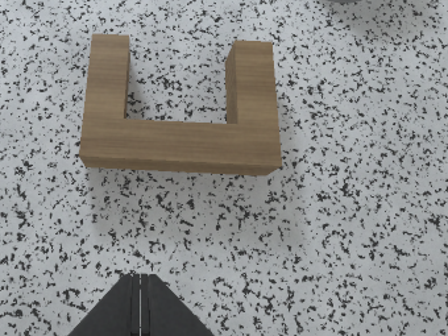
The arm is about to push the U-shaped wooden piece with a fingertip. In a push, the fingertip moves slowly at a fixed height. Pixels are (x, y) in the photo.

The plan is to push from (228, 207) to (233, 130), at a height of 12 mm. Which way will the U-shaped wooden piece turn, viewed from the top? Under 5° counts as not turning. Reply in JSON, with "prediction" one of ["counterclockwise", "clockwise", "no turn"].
{"prediction": "counterclockwise"}
